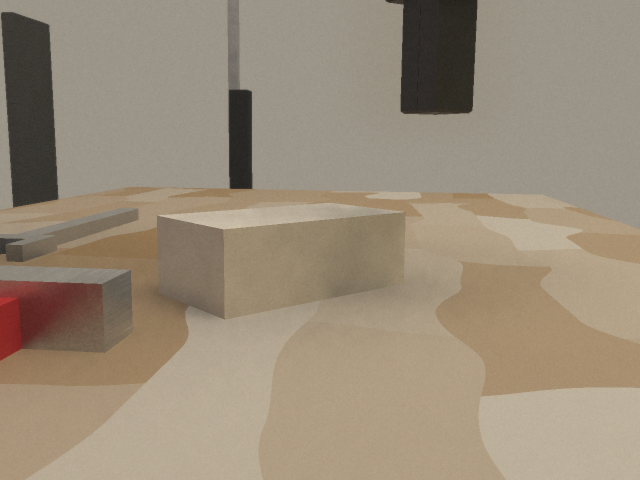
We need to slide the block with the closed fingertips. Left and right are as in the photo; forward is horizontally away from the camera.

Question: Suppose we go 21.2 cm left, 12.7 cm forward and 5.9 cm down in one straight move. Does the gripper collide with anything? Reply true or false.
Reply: false
